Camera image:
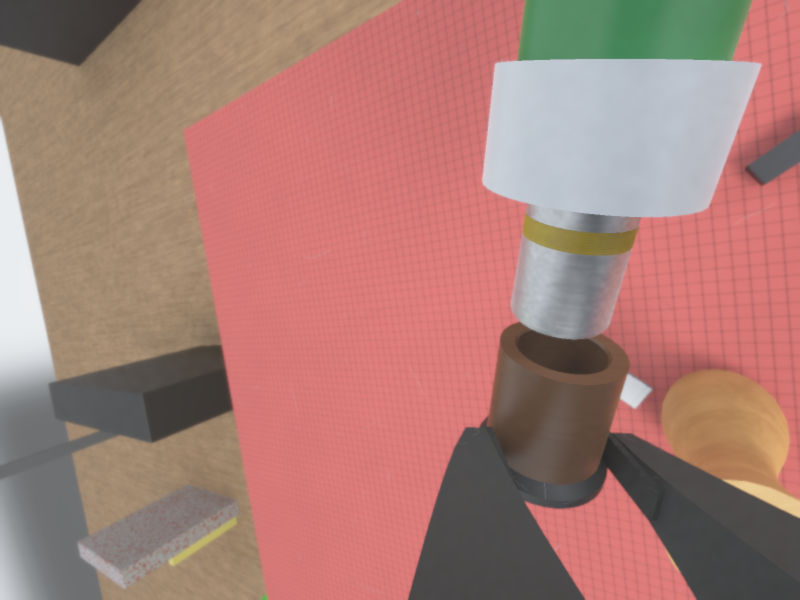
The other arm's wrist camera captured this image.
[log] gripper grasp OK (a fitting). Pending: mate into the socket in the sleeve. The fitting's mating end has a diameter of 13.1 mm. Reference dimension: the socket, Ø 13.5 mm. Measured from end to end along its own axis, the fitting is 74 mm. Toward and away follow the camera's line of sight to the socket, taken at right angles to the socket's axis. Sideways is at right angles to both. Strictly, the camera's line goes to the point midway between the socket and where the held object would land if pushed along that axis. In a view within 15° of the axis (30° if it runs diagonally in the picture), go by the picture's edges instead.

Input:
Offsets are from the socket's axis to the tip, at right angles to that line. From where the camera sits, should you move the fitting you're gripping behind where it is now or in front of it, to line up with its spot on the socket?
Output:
Behind
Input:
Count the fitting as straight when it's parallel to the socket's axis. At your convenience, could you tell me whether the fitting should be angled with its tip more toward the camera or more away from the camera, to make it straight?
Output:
Toward
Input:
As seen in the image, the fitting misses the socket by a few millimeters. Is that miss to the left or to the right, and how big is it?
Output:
To the left, 1.5 mm
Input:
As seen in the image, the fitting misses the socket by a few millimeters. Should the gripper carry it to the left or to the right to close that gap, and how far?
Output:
To the right, 1.5 mm
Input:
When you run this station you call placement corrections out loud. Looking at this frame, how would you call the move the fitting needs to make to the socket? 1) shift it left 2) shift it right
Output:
2
